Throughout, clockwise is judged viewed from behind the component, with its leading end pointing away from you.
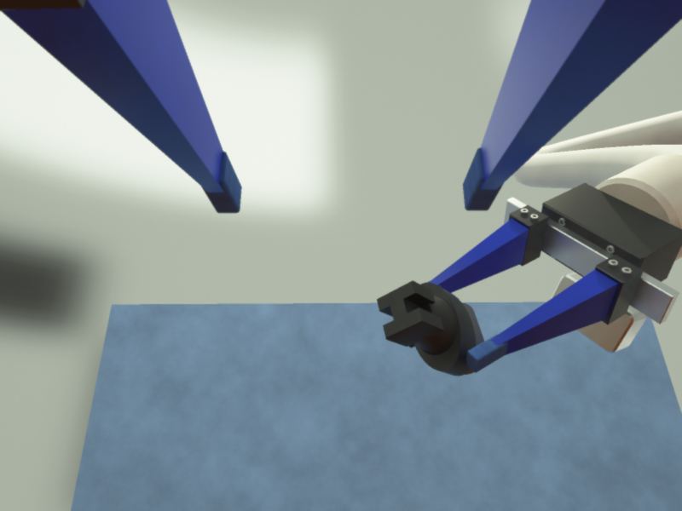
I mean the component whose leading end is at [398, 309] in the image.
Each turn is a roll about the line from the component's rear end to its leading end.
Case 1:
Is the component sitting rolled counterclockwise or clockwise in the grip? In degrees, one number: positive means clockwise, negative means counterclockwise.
-29
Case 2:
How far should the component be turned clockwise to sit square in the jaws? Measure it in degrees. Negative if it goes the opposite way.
29
